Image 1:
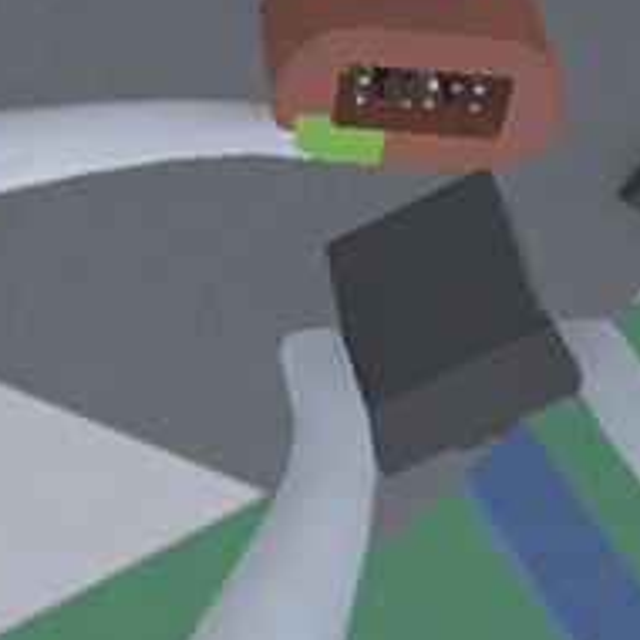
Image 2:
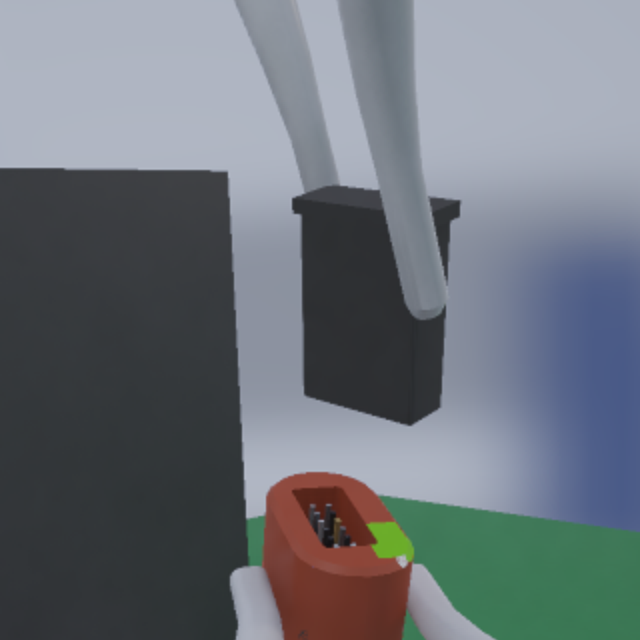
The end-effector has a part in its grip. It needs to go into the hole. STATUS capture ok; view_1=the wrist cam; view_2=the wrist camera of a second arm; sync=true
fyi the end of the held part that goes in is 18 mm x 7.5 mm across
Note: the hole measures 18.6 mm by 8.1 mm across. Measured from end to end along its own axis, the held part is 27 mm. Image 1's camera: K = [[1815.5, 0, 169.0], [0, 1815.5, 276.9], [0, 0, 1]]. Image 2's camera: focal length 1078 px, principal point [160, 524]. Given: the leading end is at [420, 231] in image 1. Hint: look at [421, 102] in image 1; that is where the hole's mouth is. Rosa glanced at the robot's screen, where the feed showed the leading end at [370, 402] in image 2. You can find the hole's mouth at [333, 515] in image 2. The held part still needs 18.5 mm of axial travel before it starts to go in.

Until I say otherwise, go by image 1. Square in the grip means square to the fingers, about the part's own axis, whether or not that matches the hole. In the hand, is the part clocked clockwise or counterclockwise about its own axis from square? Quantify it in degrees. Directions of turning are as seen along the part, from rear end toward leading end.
Counterclockwise, 28°

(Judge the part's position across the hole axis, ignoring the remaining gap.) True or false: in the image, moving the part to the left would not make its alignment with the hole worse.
False

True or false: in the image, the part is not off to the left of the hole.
False

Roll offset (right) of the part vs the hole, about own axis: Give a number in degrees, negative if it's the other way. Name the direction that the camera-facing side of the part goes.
-36

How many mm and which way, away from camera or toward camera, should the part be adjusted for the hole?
2.0 mm toward the camera.

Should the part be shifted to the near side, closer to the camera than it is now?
Yes

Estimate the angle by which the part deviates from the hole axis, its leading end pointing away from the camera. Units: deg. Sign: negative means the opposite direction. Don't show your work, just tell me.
5

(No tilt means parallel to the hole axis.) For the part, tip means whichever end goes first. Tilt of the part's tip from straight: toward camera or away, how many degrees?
Away, 5°
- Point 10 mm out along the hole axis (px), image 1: [435, 157]
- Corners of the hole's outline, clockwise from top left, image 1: [342, 63], [516, 78], [498, 140], [329, 126]
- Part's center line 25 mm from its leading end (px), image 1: [462, 386]
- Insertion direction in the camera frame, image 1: [-0.04, -0.64, 0.77]
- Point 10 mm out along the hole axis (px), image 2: [338, 453]
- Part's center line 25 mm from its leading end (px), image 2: [373, 218]
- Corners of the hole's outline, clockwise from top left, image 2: [290, 489], [341, 486], [379, 544], [323, 548]
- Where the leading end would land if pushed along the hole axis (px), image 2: [357, 521]
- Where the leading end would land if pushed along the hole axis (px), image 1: [395, 124]
